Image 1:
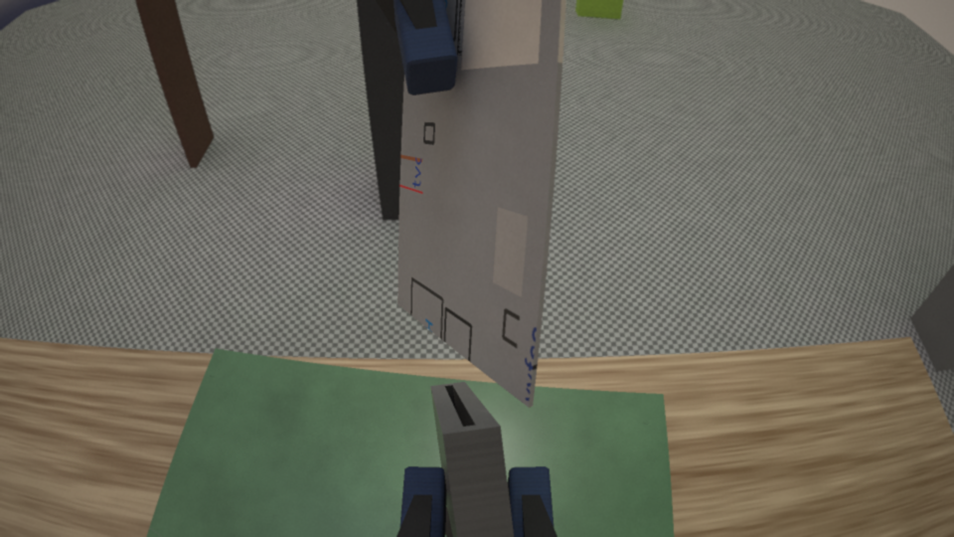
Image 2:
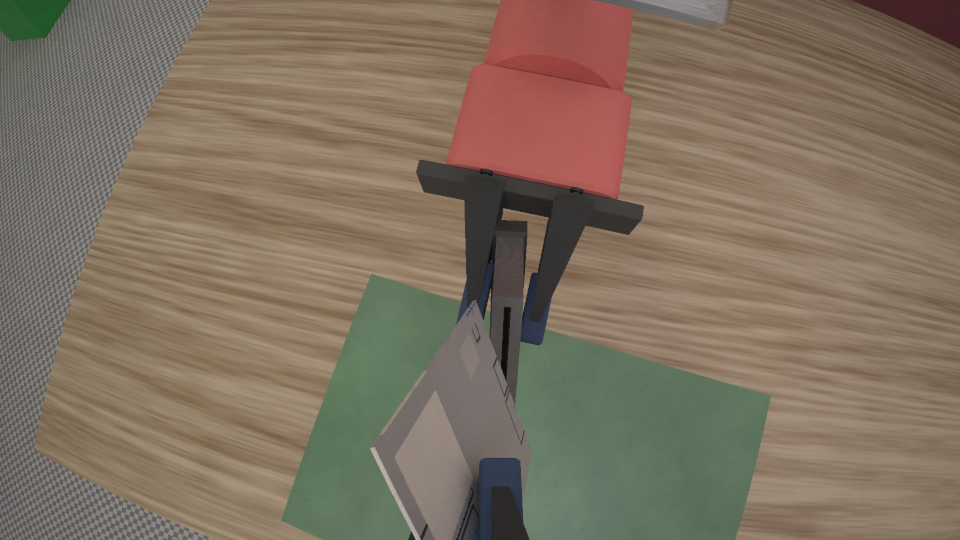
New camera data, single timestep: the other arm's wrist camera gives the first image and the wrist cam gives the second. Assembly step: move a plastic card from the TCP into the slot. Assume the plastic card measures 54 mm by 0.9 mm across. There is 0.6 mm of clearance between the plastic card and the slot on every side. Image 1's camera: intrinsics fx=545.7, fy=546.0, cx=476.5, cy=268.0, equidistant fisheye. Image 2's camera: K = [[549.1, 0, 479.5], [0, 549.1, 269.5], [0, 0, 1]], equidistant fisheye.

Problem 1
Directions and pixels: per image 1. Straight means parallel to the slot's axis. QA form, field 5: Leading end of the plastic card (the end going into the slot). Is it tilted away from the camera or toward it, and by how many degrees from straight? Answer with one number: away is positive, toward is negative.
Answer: 21°

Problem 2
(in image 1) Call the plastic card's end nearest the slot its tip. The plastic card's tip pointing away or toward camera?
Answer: away

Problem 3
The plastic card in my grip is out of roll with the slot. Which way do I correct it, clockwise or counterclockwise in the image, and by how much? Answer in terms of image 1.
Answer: Clockwise, by 24°.

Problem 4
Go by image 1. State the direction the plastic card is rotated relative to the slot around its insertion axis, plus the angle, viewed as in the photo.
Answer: counterclockwise, 24°

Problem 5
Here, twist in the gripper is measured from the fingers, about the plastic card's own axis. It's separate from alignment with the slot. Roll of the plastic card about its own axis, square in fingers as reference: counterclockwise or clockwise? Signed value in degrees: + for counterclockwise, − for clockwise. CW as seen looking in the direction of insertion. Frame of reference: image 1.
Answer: 21

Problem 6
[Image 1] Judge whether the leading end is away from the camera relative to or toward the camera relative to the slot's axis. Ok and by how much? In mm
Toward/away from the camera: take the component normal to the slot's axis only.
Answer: toward, 8.6 mm

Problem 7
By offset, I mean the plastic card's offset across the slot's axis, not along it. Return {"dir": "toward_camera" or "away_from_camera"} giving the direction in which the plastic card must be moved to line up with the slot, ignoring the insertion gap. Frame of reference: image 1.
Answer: {"dir": "away_from_camera"}

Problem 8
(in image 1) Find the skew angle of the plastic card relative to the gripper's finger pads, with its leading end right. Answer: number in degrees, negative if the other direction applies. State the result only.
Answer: -11
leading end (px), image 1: (452, 346)
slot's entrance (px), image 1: (456, 401)
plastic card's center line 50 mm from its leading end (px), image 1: (464, 91)
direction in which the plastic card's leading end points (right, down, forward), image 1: [-0.06, 0.96, 0.27]
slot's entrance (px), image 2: (503, 370)
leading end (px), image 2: (504, 379)
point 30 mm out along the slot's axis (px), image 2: (500, 440)
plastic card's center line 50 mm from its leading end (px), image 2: (473, 466)
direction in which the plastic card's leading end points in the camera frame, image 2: [0.18, -0.22, 0.96]
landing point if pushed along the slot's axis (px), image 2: (505, 352)
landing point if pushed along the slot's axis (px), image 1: (459, 407)

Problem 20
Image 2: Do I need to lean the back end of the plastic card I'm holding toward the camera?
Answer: No.

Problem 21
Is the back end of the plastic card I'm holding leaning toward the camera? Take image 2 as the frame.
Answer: Yes.
